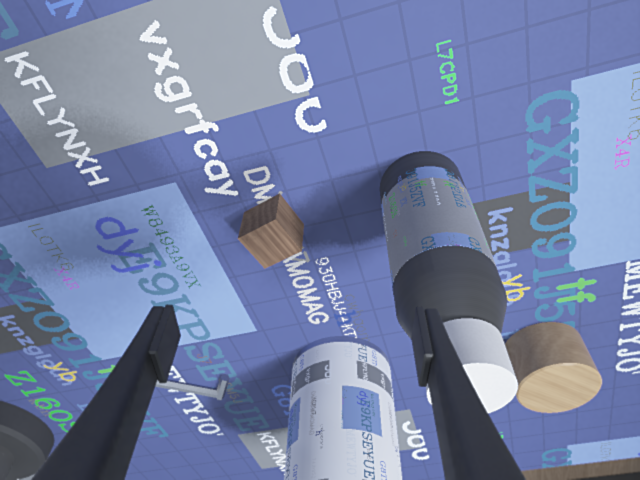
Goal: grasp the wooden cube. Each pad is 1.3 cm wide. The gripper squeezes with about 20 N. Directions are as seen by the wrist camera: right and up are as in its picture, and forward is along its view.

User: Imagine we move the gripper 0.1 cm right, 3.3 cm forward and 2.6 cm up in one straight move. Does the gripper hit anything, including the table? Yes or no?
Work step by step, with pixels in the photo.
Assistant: Path of the gripper's tip: (294, 320) to (302, 232)
Height above the table: 11.9 cm to 7.7 cm
Nothing is in the way.
Answer: No

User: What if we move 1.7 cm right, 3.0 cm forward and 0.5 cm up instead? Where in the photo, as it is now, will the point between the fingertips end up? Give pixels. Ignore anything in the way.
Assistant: (349, 292)

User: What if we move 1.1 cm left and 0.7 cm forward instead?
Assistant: (258, 317)

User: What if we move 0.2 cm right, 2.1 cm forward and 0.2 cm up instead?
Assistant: (303, 303)

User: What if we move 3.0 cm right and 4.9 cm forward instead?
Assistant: (378, 300)

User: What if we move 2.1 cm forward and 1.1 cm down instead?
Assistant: (298, 343)

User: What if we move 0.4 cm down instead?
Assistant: (295, 336)

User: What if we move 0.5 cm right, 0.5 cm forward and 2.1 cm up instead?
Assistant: (313, 245)

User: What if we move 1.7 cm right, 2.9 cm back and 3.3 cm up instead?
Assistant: (363, 196)
